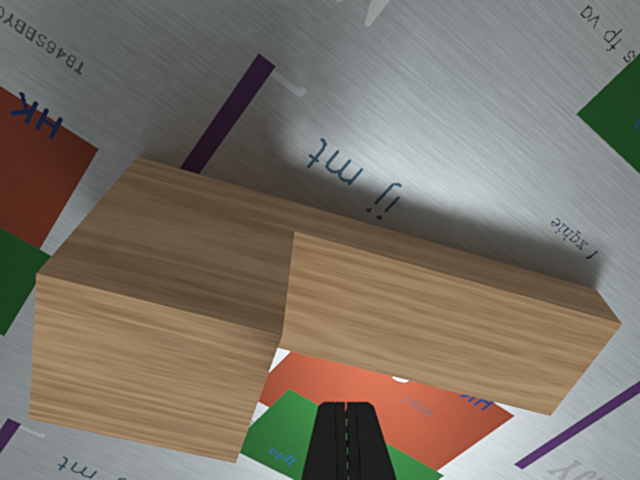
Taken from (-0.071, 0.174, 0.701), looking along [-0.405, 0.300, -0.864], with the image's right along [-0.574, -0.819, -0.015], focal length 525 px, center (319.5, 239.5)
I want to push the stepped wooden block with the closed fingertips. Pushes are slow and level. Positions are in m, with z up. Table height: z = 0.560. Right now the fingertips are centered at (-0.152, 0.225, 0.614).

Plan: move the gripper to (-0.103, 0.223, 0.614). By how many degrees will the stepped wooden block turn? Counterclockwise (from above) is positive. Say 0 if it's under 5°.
13

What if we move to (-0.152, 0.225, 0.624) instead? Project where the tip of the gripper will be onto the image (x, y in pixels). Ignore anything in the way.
(346, 442)

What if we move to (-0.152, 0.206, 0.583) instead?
(400, 291)

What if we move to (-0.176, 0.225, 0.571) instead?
(381, 346)

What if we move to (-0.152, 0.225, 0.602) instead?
(344, 370)

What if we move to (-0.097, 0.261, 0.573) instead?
(127, 228)

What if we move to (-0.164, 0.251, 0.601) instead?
(289, 431)
